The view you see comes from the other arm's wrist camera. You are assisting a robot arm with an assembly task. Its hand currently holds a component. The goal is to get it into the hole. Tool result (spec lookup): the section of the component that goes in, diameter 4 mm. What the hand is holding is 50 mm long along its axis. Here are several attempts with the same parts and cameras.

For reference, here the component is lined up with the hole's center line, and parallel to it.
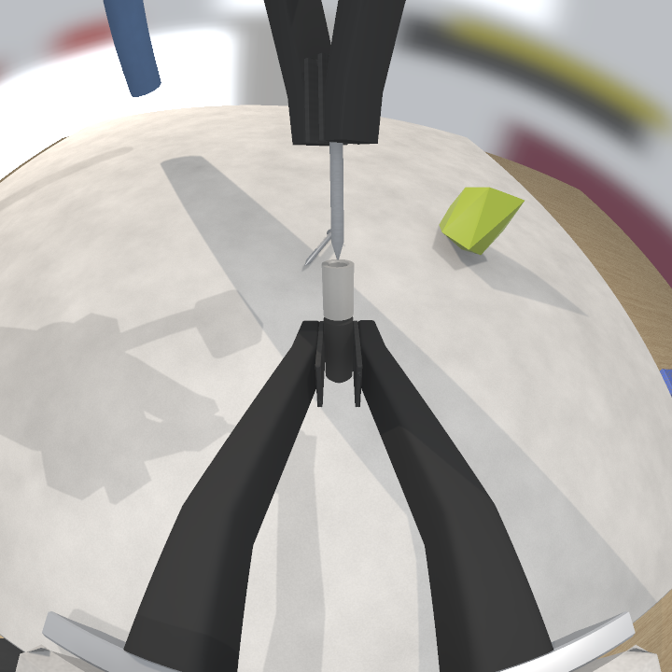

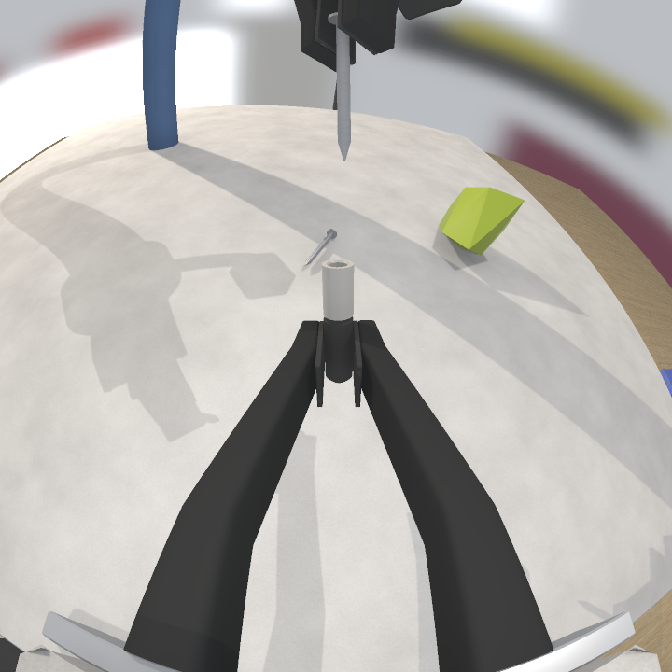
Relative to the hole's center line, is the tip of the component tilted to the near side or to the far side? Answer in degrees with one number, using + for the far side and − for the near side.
0
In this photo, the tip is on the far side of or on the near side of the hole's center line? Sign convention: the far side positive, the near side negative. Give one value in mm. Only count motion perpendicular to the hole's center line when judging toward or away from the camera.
2.6
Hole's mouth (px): (337, 263)
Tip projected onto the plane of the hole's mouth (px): (345, 261)

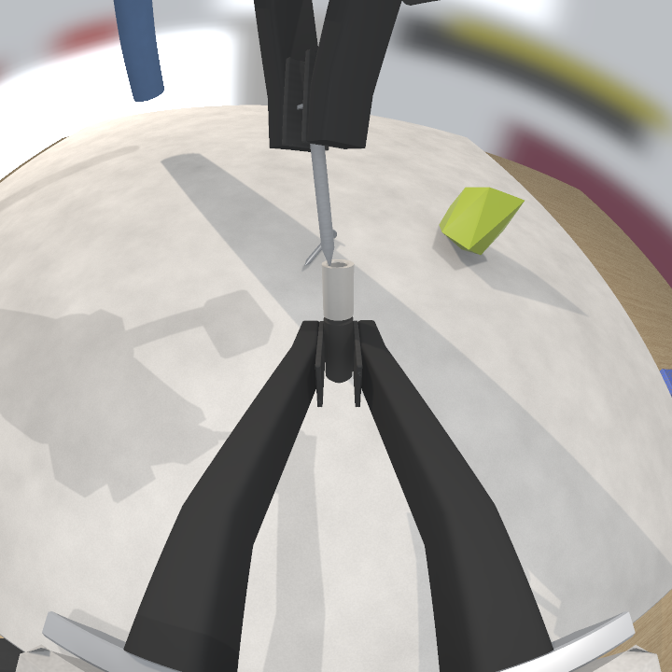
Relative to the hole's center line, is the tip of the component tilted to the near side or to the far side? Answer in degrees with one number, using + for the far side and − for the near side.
5
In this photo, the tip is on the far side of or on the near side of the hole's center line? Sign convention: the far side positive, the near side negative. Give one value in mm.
-2.5
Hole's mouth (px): (337, 263)
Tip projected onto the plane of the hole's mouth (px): (329, 266)

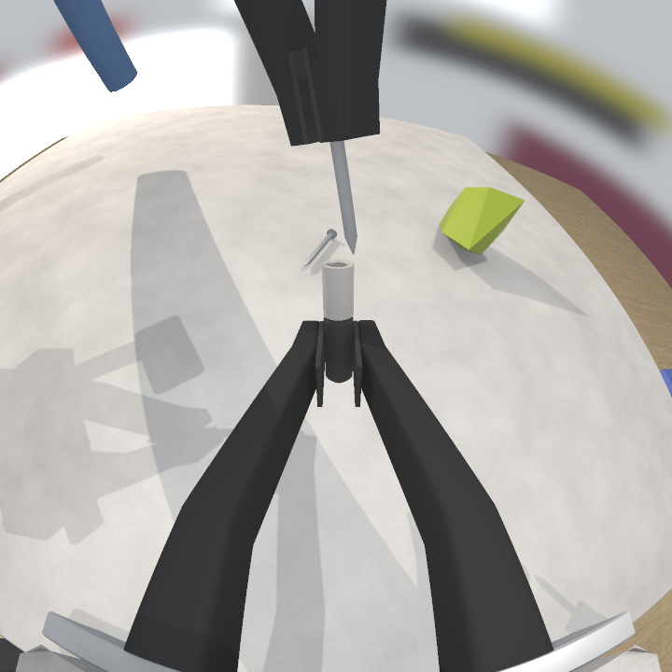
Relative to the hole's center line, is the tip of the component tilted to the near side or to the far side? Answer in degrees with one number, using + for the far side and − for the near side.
9
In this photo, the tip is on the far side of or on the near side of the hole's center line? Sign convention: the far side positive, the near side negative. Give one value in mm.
0.9
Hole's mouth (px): (337, 263)
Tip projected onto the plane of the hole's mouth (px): (353, 262)
